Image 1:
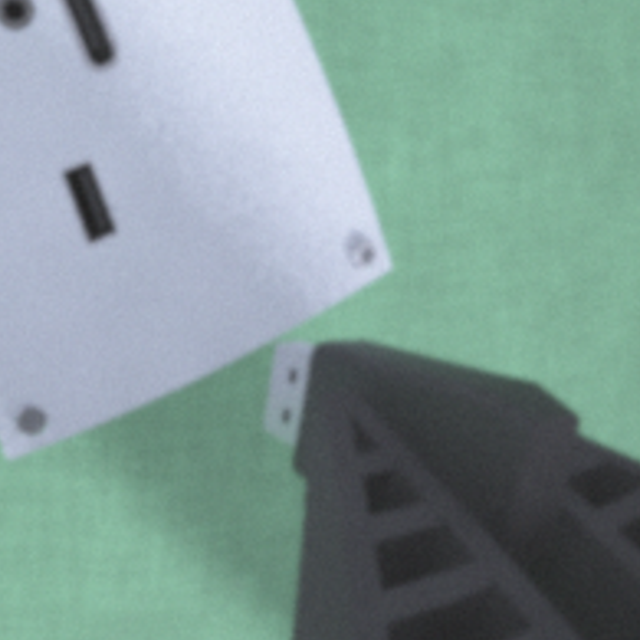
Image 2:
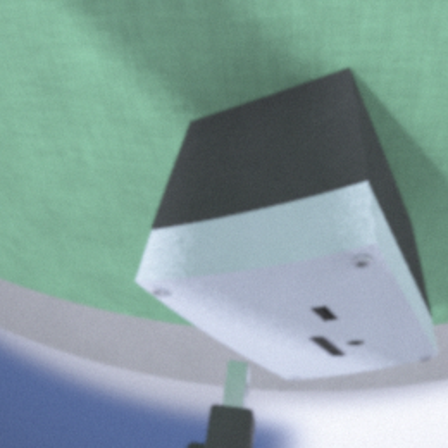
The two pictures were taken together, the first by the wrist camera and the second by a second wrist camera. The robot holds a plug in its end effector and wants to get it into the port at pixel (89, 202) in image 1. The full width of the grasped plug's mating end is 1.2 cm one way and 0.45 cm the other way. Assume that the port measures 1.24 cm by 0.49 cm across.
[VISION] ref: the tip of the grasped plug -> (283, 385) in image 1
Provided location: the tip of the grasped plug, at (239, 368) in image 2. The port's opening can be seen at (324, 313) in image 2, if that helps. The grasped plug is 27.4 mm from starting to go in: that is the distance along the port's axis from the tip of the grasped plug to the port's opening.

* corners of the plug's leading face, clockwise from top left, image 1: (275, 342), (304, 341), (290, 426), (262, 428)
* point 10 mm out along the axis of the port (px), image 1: (106, 200)
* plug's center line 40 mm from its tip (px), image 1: (485, 472)
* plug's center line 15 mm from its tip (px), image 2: (233, 424)
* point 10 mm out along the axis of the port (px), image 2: (325, 341)
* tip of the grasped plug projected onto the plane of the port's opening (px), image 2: (249, 276)
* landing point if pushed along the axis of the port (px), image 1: (206, 354)
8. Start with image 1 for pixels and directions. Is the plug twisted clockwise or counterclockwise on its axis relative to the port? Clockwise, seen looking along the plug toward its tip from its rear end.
clockwise
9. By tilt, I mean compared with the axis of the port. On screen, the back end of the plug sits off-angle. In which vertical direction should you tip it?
Up
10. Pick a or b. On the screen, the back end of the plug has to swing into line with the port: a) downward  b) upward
b
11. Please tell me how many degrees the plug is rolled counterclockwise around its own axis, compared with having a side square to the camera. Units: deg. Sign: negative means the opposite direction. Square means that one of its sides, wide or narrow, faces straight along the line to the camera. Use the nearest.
23
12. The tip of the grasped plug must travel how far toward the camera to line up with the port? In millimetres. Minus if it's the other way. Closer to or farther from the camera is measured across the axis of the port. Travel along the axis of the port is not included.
26.9
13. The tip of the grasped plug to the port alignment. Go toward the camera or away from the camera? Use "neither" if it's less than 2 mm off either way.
toward
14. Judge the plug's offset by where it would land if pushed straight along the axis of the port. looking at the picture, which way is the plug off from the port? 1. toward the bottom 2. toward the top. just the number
1
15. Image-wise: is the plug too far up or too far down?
Too far down
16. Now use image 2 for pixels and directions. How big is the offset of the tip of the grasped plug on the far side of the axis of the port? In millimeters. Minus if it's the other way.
-24.7
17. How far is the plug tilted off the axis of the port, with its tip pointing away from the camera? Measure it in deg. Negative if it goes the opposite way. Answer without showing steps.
2
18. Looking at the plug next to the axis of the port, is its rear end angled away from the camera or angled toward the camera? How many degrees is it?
toward, 2°
